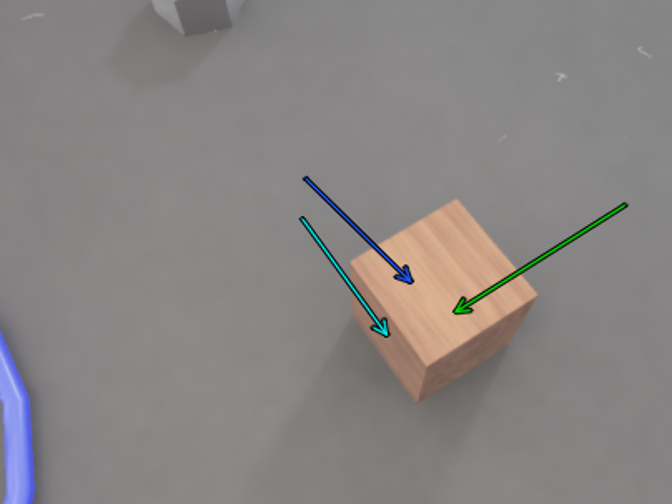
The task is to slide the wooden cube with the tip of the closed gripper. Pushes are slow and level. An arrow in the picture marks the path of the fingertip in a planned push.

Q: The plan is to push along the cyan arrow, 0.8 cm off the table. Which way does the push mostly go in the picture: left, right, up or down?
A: down

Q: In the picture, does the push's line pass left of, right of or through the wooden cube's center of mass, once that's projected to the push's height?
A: Left of it

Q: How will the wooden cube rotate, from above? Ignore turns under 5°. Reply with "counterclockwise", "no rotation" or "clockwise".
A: counterclockwise
